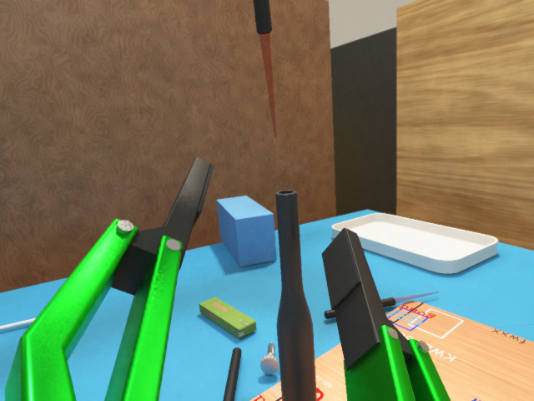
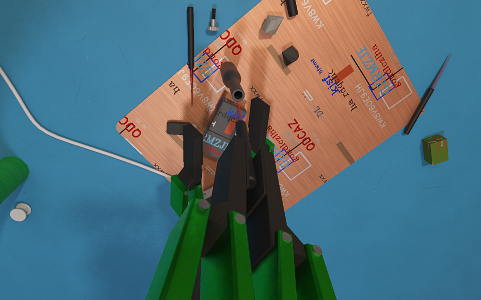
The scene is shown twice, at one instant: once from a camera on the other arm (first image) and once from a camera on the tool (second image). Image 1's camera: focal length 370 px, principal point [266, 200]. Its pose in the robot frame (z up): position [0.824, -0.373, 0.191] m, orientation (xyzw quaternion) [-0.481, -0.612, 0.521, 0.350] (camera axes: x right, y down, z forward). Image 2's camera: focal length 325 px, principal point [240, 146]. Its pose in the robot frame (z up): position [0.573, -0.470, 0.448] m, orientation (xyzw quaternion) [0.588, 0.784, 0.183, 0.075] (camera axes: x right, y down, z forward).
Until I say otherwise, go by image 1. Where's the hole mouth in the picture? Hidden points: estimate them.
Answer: [286, 192]
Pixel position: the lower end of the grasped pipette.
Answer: [275, 137]
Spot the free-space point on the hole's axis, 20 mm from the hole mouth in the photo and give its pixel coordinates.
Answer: [283, 155]
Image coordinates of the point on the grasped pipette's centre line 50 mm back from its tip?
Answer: [265, 37]
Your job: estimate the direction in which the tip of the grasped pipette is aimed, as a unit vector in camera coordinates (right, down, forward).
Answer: [0.11, 0.95, 0.29]
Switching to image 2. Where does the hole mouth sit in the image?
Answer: [238, 95]
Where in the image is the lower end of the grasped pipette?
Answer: [237, 100]
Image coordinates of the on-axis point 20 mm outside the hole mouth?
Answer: [240, 100]
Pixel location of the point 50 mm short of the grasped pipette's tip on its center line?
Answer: [240, 123]
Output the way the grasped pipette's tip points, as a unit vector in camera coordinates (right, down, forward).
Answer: [-0.06, -0.45, 0.89]
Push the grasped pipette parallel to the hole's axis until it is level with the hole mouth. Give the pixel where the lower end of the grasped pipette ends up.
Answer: [234, 92]
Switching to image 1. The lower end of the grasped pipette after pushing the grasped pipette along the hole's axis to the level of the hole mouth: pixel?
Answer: [279, 191]
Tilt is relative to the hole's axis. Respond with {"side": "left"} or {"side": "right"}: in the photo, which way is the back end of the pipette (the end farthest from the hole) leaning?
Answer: {"side": "left"}
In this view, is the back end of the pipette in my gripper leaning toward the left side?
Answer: Yes
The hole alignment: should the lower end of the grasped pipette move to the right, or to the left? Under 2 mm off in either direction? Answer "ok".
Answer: right
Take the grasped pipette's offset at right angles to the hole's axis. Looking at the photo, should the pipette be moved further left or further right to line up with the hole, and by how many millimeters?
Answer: Further right, 3.8 mm
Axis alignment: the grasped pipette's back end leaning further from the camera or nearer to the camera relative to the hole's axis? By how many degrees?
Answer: nearer, 5 degrees
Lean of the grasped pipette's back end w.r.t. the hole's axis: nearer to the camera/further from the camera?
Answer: nearer
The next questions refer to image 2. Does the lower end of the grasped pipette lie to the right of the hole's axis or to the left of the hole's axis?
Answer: left
